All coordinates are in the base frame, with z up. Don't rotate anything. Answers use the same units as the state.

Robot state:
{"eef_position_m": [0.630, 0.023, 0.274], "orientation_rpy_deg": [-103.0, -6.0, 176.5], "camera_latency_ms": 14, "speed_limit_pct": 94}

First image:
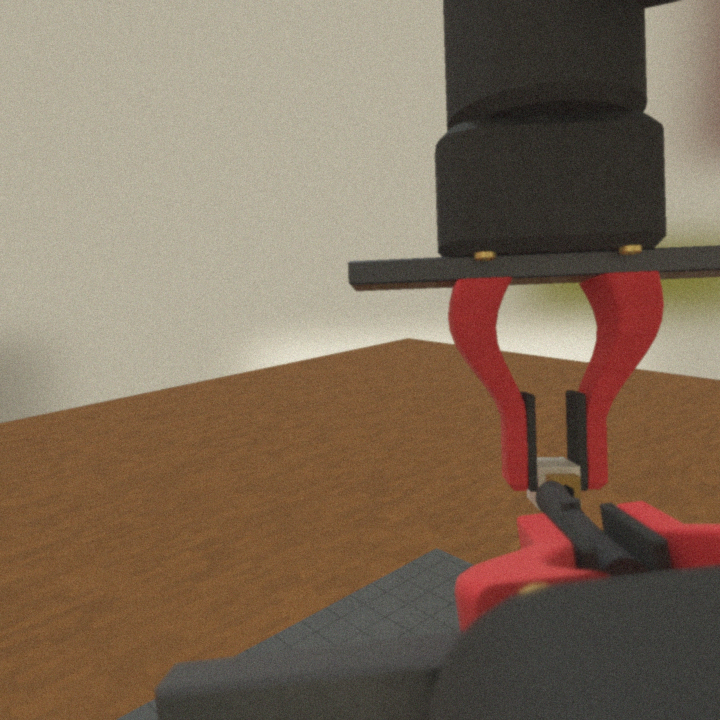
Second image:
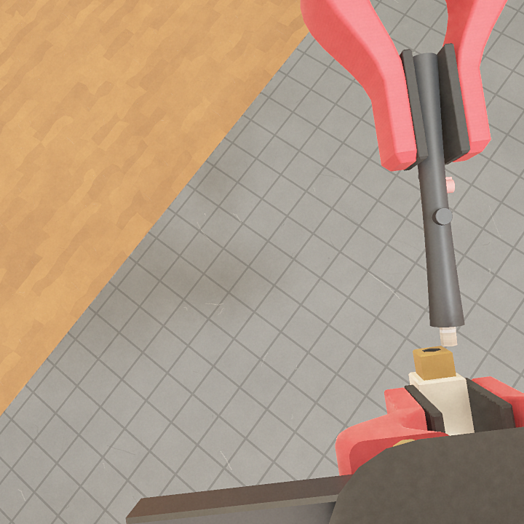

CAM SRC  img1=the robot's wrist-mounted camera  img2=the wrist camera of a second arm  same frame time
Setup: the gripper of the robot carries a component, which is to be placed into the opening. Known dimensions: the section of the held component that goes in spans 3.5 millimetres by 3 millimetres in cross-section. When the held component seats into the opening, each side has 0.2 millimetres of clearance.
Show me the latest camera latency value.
14 ms
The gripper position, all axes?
[0.630, 0.023, 0.274]
